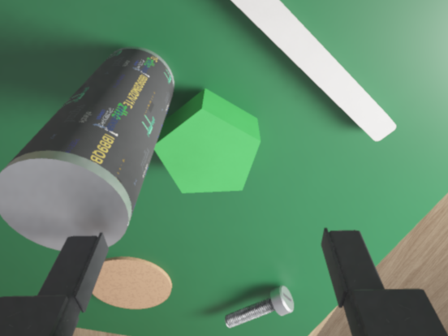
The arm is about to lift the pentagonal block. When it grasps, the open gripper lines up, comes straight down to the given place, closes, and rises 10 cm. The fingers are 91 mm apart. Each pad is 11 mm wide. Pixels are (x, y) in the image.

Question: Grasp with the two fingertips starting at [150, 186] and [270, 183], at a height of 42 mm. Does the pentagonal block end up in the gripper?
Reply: No
